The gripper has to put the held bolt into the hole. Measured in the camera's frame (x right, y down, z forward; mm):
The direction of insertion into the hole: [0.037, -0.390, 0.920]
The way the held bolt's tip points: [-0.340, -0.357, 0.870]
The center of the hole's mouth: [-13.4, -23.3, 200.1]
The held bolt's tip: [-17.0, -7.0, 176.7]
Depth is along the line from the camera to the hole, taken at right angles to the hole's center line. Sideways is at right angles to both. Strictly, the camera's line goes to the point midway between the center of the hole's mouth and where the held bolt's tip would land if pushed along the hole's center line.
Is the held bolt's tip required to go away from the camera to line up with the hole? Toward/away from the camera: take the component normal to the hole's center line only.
no
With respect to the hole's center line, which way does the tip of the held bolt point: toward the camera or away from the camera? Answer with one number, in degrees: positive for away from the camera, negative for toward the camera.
+8
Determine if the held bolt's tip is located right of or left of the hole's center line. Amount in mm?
0 mm
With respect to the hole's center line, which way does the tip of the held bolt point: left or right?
left
